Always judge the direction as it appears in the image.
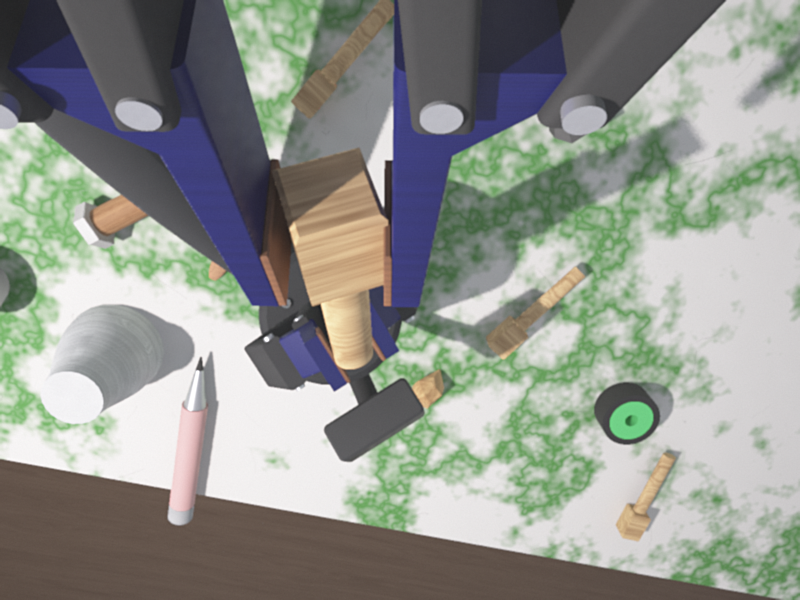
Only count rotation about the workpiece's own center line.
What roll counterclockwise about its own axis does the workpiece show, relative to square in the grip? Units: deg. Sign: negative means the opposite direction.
19
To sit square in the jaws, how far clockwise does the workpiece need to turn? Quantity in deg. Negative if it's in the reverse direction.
19
